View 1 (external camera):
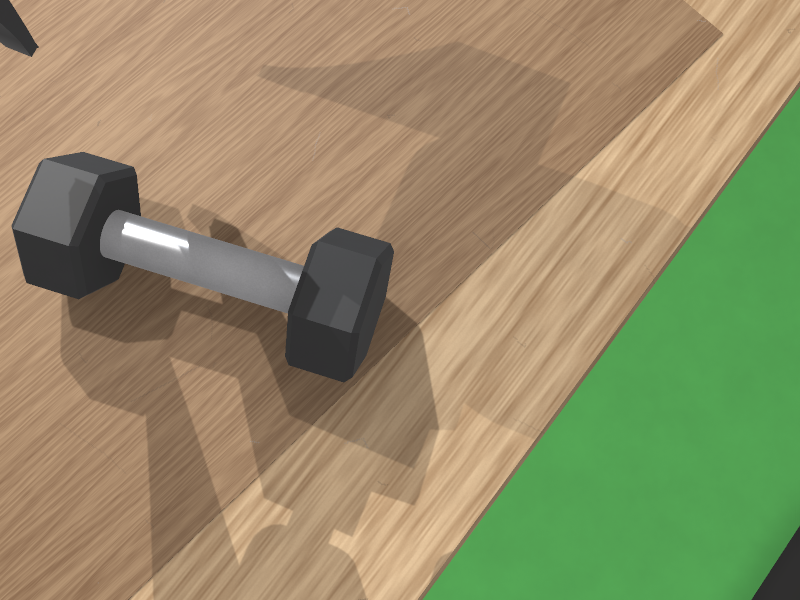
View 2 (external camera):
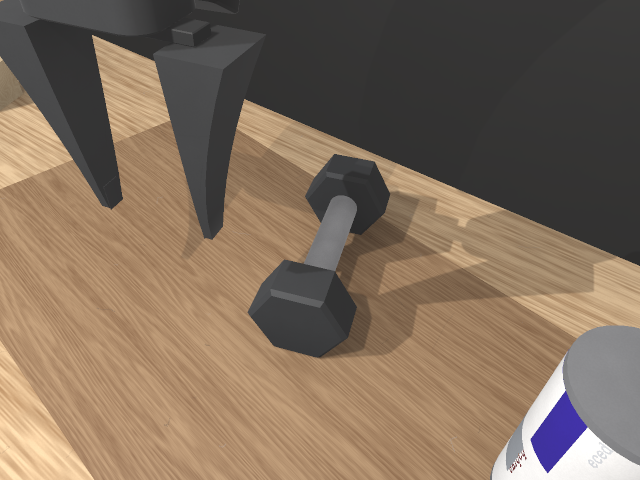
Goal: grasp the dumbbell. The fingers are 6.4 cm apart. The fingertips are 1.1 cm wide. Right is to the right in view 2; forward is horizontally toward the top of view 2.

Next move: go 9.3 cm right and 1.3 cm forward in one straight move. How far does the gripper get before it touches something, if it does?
All the way
